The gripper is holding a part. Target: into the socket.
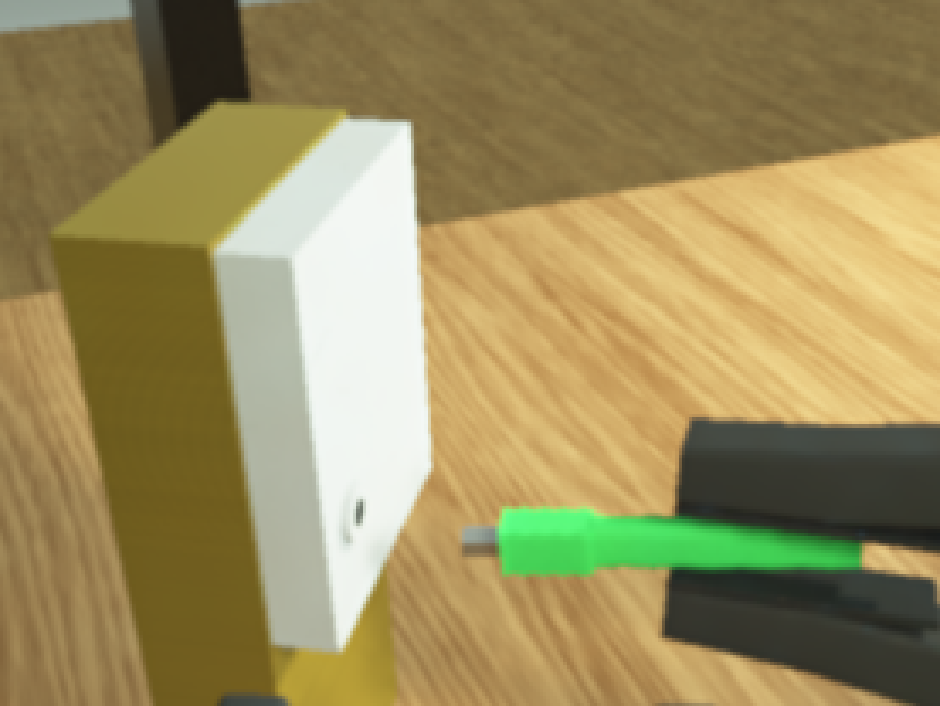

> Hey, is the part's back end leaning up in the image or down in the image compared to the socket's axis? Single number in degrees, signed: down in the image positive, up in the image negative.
-6
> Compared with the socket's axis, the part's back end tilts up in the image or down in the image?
Up
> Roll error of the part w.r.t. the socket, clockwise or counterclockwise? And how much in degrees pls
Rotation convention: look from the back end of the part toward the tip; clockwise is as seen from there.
Hard to tell from this view: probably between 25° clockwise and 23° counterclockwise. A closer look or another angle would help.
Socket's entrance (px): (359, 512)
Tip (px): (463, 541)
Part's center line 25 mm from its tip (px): (642, 542)
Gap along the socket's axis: 16.5 mm
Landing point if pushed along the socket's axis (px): (349, 529)
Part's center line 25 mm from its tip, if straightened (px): (641, 560)
